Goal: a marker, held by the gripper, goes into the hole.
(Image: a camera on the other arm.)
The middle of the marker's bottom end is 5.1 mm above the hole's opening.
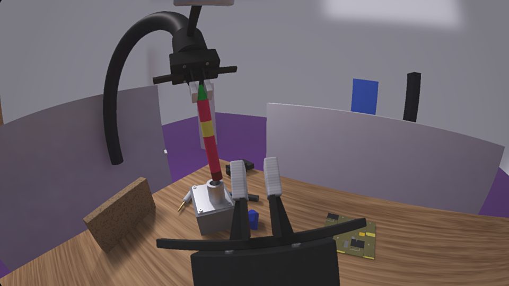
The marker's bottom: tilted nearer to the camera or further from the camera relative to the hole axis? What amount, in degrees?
Nearer, 5°
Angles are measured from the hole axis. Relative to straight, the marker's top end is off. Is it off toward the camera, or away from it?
away
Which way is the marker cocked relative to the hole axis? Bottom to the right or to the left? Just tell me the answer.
Right
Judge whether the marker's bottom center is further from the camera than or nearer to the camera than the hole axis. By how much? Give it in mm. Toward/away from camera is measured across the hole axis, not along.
Can't tell exactly from this view: probably between 6.0 mm nearer and 7.0 mm further. A closer look or another angle would help.
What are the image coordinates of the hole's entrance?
(214, 182)
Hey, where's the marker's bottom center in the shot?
(217, 179)
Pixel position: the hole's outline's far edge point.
(214, 179)
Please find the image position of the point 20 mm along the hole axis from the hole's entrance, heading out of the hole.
(213, 171)
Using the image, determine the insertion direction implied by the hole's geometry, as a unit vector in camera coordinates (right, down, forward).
[0.00, 0.94, 0.33]
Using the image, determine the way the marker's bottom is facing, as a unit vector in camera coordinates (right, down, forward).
[0.12, 0.95, 0.27]
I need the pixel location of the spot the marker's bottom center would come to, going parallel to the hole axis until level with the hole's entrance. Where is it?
(218, 181)
